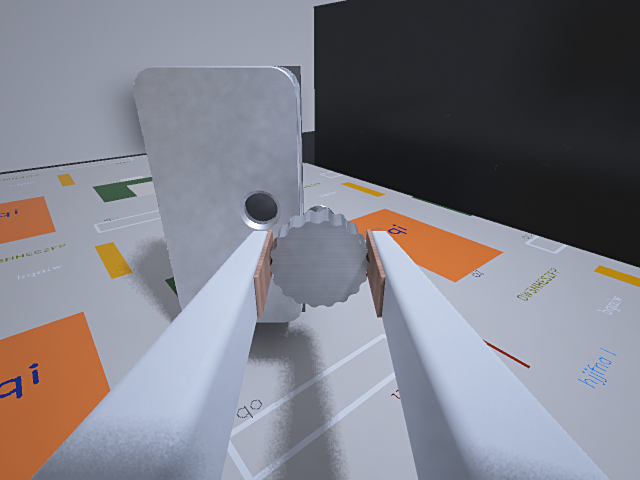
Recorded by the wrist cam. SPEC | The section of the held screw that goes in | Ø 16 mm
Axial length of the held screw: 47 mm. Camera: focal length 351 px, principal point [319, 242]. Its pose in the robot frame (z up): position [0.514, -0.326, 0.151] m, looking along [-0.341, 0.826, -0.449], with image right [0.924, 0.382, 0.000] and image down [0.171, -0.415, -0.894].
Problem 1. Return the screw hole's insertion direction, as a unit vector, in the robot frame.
[-0.38, 0.92, 0.00]
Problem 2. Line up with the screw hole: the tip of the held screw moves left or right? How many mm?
Left, 29.7 mm
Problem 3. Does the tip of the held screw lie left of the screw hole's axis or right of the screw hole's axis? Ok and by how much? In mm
Right, 29.7 mm
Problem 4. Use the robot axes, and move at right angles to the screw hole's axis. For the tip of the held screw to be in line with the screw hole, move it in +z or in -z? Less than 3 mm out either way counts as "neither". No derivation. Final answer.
+z
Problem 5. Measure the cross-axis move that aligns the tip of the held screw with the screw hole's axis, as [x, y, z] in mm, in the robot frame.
[-27.3, -11.3, 4.2]
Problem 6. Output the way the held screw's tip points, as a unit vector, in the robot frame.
[-0.38, 0.92, 0.00]
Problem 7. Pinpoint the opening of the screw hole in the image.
[260, 210]
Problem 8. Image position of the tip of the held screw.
[319, 219]
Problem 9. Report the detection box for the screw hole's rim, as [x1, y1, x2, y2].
[243, 194, 277, 225]
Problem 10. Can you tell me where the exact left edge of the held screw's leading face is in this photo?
[305, 216]
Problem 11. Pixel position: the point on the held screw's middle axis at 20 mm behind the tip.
[319, 236]
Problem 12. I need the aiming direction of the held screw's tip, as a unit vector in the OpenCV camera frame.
[0.00, -0.45, 0.89]
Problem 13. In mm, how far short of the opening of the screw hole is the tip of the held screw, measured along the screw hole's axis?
1.1 mm
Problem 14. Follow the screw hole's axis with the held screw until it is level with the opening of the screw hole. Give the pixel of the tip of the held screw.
[319, 218]
